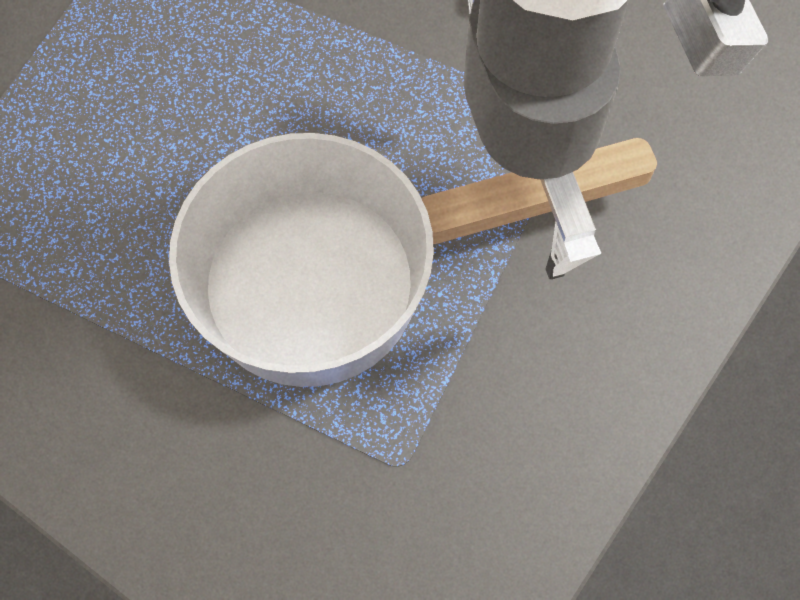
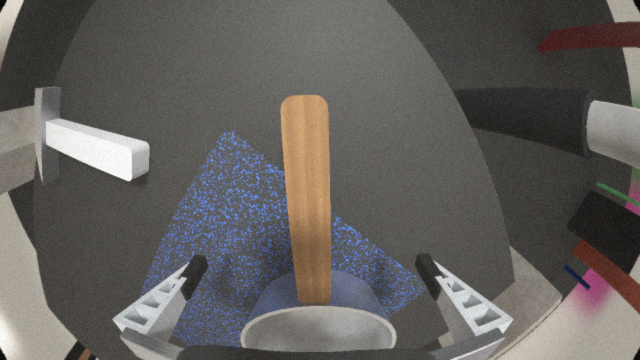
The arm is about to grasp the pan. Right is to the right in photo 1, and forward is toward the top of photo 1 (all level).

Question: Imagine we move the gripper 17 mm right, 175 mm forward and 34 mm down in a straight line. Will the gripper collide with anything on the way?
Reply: No.
